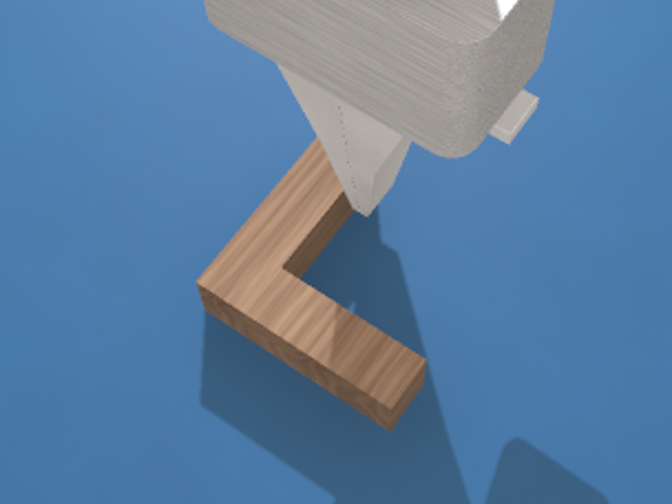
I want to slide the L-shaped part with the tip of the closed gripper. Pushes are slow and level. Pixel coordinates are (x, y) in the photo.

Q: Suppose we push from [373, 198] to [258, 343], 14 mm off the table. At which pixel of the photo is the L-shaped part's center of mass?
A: [309, 280]

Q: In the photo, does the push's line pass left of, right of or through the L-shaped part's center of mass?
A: Through it

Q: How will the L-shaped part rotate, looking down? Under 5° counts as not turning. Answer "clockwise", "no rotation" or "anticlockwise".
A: no rotation
